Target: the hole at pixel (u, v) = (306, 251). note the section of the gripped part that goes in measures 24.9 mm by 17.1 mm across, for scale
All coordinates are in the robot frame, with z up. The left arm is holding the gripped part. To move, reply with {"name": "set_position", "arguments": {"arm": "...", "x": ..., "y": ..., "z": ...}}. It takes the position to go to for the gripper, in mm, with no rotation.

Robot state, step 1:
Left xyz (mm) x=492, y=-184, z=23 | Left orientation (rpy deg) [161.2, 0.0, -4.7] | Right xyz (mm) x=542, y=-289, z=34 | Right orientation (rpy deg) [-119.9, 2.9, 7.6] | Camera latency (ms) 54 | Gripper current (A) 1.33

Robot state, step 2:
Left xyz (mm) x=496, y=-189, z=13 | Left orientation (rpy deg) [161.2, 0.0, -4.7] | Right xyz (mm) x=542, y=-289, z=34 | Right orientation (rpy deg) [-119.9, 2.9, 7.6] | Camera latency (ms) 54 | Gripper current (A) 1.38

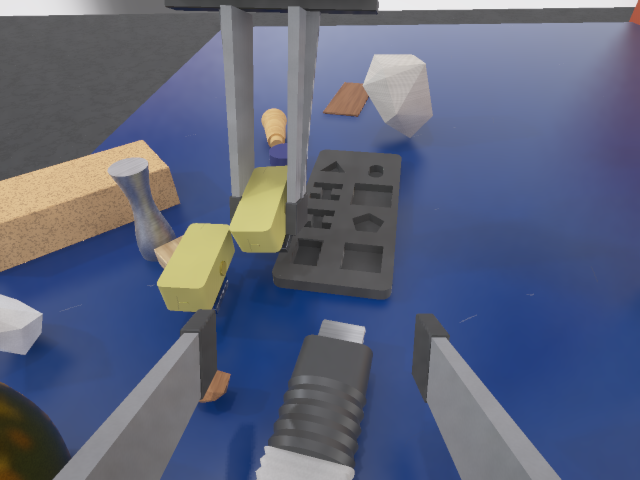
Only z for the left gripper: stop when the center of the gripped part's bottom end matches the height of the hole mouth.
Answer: {"name": "set_position", "arguments": {"arm": "left", "x": 496, "y": -189, "z": 2}}
